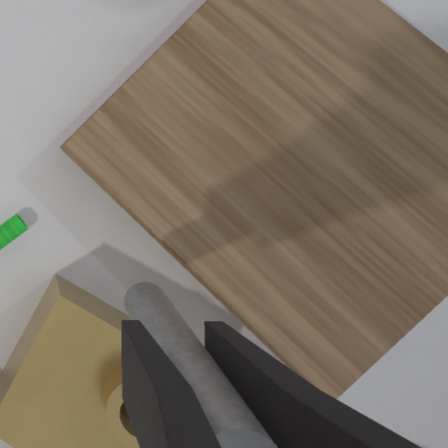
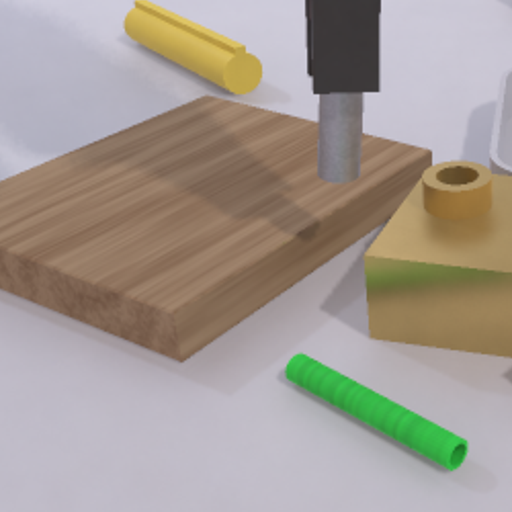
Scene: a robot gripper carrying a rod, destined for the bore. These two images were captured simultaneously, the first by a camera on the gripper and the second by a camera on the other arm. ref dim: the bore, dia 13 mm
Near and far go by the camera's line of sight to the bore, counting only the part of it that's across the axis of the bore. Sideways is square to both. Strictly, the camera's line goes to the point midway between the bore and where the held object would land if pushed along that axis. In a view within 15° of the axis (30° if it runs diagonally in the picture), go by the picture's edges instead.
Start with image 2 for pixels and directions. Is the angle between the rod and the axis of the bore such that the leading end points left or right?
Left
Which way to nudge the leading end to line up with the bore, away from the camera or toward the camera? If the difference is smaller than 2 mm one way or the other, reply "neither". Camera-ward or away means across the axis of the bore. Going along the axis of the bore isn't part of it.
Away
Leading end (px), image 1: (145, 302)
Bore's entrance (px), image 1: (141, 415)
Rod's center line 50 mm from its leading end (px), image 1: (222, 433)
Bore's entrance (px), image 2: (457, 175)
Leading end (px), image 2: (338, 173)
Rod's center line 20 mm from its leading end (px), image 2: (341, 110)
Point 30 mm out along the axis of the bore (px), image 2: (454, 82)
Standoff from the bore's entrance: 5 mm
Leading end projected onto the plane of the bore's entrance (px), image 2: (339, 188)
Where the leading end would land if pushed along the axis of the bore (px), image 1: (141, 297)
